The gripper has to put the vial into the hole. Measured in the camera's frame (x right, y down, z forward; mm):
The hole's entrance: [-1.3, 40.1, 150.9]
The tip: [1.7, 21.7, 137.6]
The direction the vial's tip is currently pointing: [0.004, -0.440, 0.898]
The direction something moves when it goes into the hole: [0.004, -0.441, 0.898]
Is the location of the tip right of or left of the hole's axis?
Right
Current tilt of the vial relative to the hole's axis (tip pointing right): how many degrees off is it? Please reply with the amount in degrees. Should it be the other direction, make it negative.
0
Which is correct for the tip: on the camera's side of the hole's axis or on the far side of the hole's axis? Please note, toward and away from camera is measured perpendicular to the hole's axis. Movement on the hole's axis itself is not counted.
Camera's side
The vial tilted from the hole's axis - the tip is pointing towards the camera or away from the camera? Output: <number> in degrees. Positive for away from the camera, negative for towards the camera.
0
